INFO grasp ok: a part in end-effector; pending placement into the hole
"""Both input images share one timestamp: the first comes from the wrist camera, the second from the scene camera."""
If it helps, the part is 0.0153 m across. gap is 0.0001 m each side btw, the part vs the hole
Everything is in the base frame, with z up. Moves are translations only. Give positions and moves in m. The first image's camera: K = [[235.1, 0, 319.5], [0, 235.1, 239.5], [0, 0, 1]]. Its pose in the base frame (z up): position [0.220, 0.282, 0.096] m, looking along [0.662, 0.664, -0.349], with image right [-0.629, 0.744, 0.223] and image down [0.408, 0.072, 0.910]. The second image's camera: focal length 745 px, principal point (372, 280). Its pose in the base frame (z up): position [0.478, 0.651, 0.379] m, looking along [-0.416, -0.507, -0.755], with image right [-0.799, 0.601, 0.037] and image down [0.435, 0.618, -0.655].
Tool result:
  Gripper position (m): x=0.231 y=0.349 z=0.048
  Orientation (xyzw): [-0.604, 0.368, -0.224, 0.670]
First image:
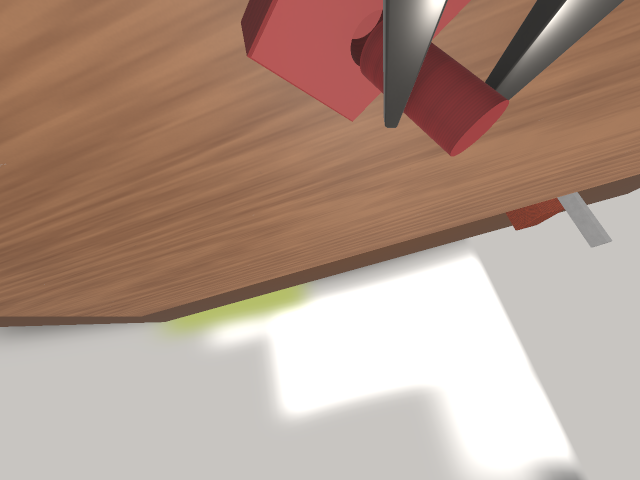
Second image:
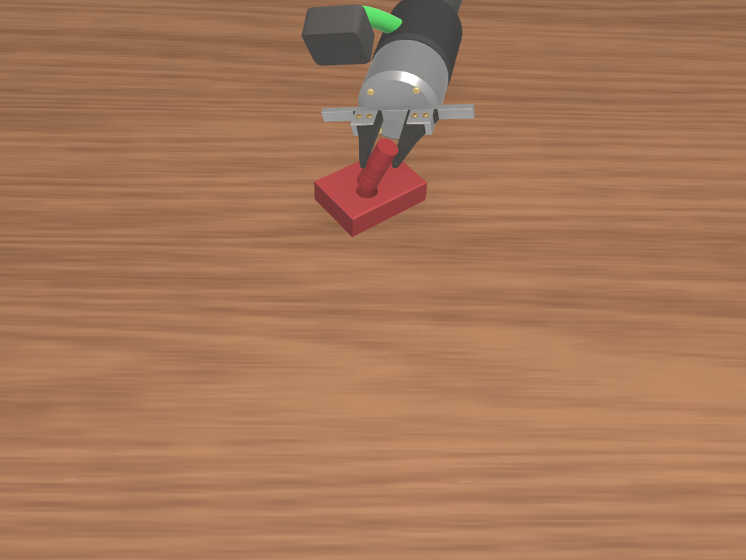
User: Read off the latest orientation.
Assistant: [-0.604, 0.368, -0.224, 0.670]
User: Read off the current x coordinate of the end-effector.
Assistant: 0.231 m
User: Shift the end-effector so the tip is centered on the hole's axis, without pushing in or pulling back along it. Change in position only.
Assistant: x=0.001 y=0.001 z=0.000
